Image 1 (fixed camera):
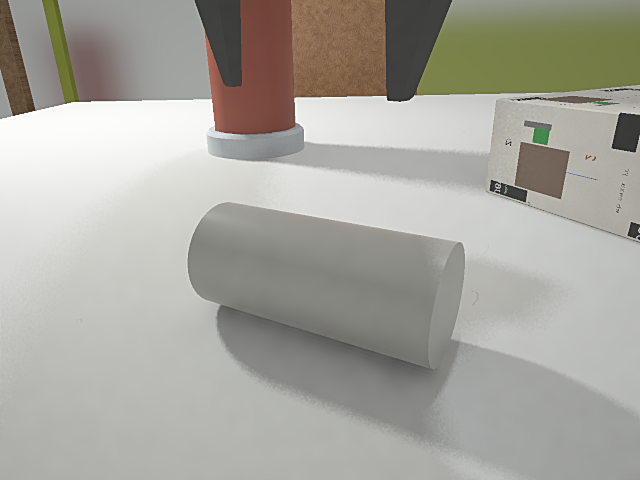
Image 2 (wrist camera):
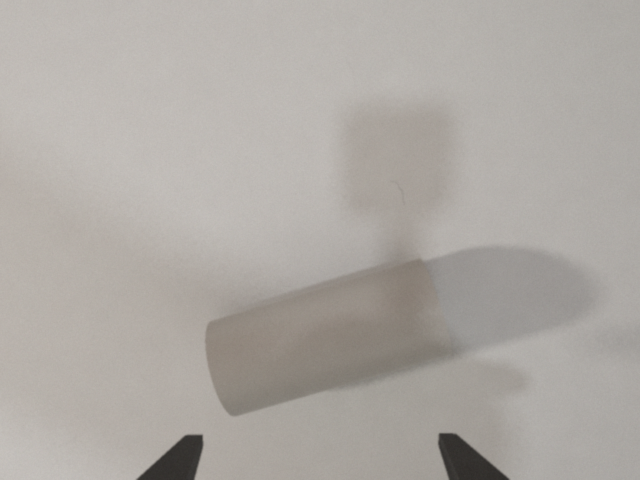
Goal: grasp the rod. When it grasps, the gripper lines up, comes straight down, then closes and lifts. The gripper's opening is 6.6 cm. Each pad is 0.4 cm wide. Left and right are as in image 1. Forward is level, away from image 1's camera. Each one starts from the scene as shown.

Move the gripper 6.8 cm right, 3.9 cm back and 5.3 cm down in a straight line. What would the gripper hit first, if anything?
The rod

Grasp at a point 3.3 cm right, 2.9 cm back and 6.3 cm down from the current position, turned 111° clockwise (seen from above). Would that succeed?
No.

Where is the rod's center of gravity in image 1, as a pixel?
(322, 275)

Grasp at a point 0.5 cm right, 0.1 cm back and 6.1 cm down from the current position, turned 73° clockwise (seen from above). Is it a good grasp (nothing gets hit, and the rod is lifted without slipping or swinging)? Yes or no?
Yes

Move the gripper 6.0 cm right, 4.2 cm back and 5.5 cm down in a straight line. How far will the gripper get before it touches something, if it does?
About 6.6 cm

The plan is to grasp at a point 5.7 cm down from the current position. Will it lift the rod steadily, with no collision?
No
